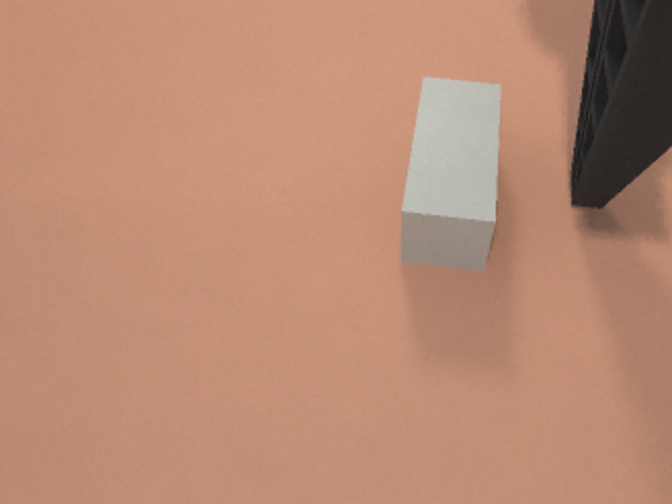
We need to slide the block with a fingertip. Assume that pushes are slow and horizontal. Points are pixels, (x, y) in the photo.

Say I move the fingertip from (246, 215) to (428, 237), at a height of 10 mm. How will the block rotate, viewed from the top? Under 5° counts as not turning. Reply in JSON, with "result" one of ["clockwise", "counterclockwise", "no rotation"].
{"result": "counterclockwise"}
